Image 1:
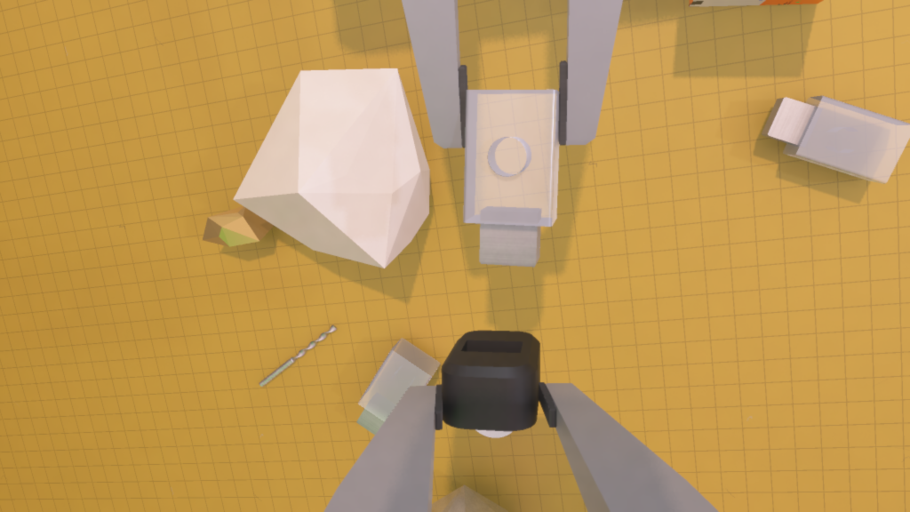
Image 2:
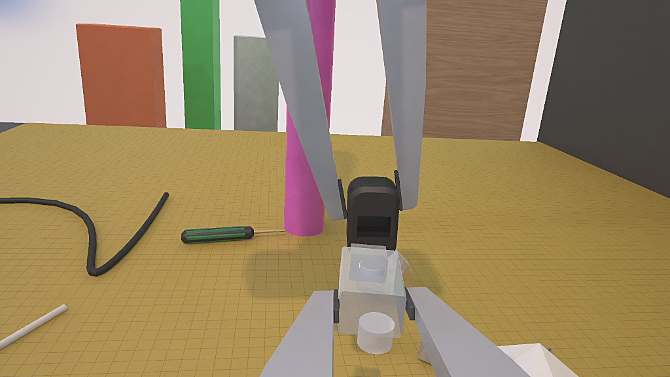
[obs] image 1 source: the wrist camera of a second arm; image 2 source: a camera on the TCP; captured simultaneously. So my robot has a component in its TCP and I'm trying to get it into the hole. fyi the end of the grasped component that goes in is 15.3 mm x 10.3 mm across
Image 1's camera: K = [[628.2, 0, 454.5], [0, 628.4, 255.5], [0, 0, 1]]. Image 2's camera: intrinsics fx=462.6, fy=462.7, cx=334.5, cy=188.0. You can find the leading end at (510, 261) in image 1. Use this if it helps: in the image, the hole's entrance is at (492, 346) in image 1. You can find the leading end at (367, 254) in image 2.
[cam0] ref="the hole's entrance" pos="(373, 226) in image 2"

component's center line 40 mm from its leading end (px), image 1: (514, 114)
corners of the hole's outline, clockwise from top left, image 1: (466, 340), (523, 341), (520, 353), (460, 351)
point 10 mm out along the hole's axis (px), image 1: (492, 311)
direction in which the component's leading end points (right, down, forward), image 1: [-0.01, 0.98, 0.19]
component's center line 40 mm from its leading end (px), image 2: (370, 305)
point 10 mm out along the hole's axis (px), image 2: (375, 236)
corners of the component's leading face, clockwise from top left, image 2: (351, 243), (384, 246), (382, 265), (350, 262)
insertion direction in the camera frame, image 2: [-0.01, -0.38, 0.93]
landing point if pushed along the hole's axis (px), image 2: (363, 229)
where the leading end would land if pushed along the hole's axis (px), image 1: (510, 345)

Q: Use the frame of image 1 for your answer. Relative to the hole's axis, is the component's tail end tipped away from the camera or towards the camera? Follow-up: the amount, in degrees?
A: towards, 3°

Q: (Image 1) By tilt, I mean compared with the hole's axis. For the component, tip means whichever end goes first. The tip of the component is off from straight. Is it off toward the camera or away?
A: away

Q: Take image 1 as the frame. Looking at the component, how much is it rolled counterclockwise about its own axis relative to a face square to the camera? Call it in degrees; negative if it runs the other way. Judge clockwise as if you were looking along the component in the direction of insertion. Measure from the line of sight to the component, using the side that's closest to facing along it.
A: -8

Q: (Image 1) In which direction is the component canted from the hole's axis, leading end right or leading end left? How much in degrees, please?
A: left, 2°

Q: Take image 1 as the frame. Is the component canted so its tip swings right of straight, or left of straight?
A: Left

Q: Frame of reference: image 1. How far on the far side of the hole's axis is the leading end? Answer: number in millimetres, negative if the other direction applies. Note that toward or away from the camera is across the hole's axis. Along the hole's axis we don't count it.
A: 1

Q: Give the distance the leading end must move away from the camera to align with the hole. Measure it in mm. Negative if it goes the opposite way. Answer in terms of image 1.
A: -1

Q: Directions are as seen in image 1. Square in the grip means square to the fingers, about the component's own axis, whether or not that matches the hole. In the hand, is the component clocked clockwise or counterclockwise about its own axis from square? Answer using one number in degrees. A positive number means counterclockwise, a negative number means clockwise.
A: -7

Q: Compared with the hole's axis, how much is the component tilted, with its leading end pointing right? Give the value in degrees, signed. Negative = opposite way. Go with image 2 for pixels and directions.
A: 2

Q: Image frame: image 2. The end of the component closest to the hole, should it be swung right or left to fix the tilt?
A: It should be swung left.

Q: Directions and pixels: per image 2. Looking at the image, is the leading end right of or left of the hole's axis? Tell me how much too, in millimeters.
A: left, 5 mm

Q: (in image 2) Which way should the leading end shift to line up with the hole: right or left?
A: right
